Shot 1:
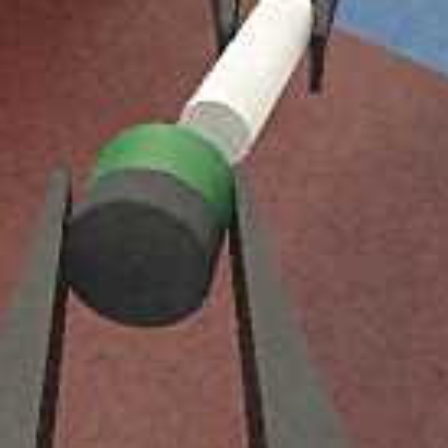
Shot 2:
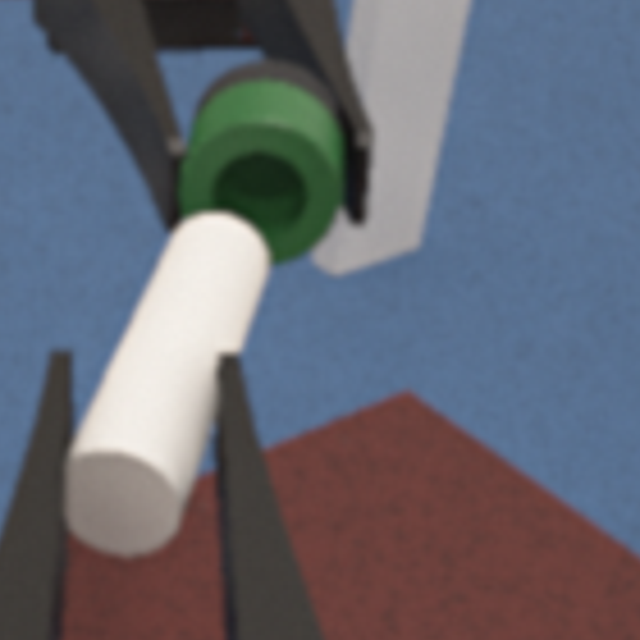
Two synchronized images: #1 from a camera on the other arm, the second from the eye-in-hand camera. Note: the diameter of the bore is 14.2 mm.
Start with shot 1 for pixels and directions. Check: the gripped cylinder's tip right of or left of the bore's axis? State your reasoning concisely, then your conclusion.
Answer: Tip at [213, 134], bore at [166, 185]
Gap along the axis ≈ 19.9 mm
Pushed straight in, it lands at [193, 190]
Its miss has a component of 27.5 px right
Scale that way ≈ 5.93 px/mm
Offset = 27.5 / 5.93 = 4.6 mm
Answer: right
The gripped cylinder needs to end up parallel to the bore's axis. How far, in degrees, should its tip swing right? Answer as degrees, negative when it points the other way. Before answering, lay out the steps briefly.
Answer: Tip at [213, 134]
50 mm back along its center line: [279, 29]
If it were straight, that would be at [252, 25]
The difference has a component of 26.8 px right
At about 4.57 px/mm, that's 26.8 / 4.57 = 5.9 mm
Its back end leans asin(5.9 / 50) = 7° that way, so its tip points left
Answer: +7
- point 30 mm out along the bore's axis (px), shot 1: [198, 104]
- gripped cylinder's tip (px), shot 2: [218, 260]
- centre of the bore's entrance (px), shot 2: [259, 196]
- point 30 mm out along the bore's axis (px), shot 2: [248, 294]
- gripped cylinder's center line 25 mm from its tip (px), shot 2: [179, 353]
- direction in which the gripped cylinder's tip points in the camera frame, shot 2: [0.21, -0.53, 0.82]
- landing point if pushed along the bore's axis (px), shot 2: [227, 197]
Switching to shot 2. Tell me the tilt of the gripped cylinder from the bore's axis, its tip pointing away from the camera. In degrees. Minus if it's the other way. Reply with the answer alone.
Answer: -1
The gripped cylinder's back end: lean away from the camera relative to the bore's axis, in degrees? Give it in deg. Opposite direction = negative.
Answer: +1
